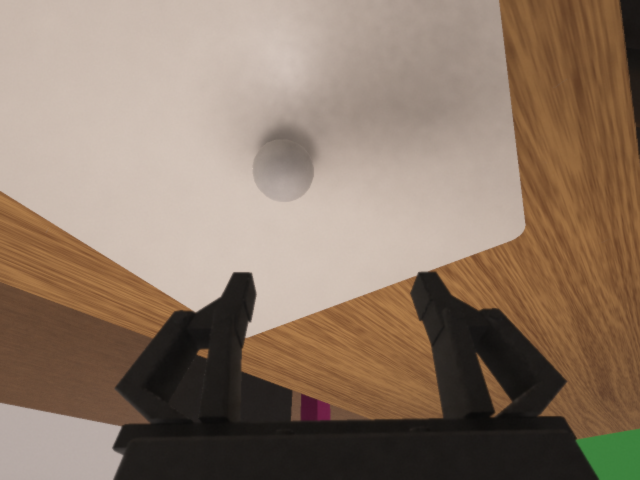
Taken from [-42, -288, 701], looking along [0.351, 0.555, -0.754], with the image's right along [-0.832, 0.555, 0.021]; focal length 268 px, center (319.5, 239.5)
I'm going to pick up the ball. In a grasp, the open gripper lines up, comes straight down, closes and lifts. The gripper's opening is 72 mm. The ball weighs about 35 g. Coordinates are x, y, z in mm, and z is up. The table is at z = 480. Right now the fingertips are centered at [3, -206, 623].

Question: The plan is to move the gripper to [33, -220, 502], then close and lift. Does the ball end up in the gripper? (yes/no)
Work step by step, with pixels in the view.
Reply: Open fingertips: [238, 169] and [329, 170]
Their height above the table: 22 mm
Way in: clear.
The fingers overlap it by 26 mm from their tips.
Width at the pads: 47 mm
Once gripped, the pads press on it head-on.
Weight: about 35 g
Center of mass: [283, 171], 1 mm horizontally from the middle of where it's gripped
The pads can hold that.
Answer: yes
